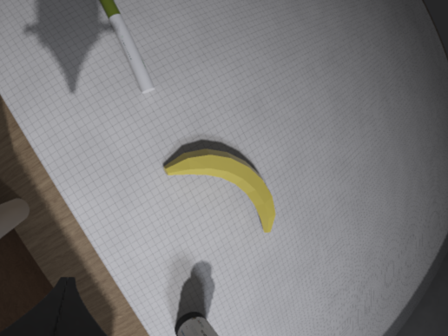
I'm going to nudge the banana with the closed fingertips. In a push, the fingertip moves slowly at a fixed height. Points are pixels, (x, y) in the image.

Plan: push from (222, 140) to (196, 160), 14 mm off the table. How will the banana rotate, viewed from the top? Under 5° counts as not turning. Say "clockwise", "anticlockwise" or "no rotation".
anticlockwise
